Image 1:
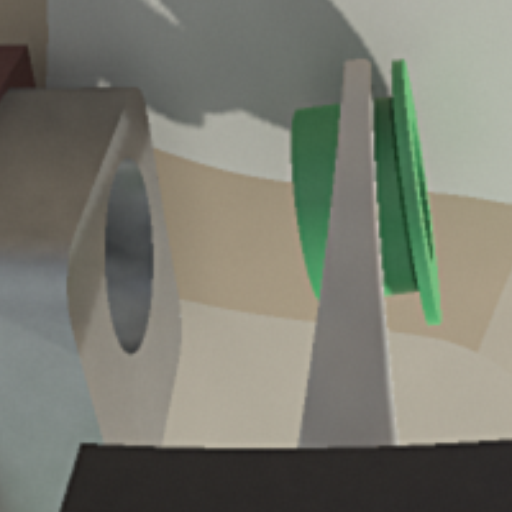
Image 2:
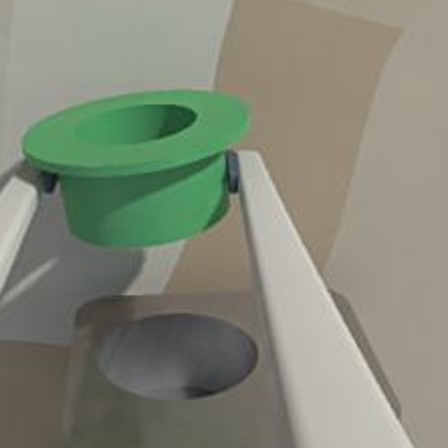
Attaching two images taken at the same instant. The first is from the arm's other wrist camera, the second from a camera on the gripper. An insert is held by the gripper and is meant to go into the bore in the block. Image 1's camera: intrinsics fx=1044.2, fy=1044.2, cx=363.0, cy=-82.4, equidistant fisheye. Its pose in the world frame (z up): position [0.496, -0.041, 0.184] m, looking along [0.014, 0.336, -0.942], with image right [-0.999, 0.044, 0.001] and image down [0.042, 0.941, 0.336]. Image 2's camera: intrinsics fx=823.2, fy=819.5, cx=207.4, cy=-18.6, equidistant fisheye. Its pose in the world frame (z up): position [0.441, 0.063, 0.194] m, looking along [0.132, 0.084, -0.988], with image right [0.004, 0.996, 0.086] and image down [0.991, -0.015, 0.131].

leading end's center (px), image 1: [310, 206]
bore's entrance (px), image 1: [131, 256]
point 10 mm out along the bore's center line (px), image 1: [187, 256]
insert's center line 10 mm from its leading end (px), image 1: [368, 198]
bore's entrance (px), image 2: [177, 353]
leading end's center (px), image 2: [148, 210]
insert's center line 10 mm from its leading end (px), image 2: [141, 166]
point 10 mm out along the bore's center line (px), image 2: [176, 314]
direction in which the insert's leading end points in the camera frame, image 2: [0.12, 0.98, 0.15]
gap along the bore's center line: 31.1 mm
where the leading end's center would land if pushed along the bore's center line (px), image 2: [152, 336]
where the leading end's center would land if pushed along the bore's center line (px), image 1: [134, 208]
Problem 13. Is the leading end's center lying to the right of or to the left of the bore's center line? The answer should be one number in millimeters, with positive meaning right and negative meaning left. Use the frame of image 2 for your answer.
-5.3
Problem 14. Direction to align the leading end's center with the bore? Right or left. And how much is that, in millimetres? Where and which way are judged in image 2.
5.3 mm right
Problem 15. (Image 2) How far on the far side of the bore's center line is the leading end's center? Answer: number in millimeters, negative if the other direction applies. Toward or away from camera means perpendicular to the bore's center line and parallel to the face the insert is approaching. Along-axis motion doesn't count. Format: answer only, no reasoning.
7.2
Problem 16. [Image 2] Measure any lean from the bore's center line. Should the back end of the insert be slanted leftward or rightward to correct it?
It should be slanted rightward.
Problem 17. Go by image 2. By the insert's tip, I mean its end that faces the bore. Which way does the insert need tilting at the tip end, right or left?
Left
